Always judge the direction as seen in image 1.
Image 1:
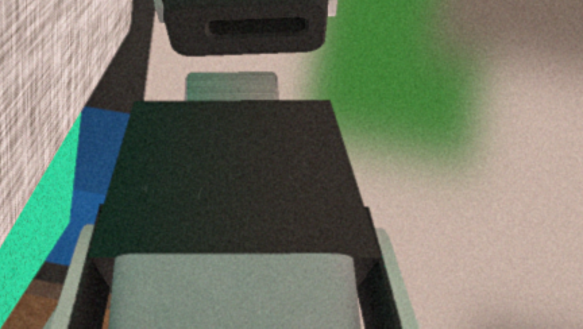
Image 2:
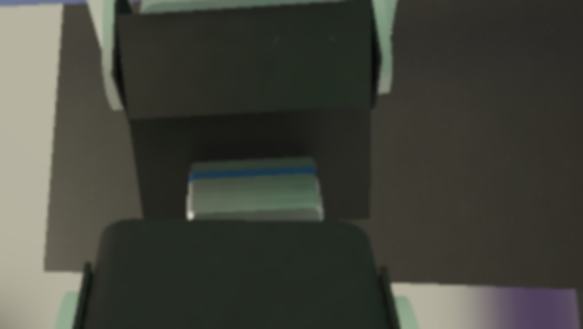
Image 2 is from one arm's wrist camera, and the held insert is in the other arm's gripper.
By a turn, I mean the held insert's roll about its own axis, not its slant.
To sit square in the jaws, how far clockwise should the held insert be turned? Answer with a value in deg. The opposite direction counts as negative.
1
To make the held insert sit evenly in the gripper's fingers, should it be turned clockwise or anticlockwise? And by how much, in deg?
clockwise, 1°
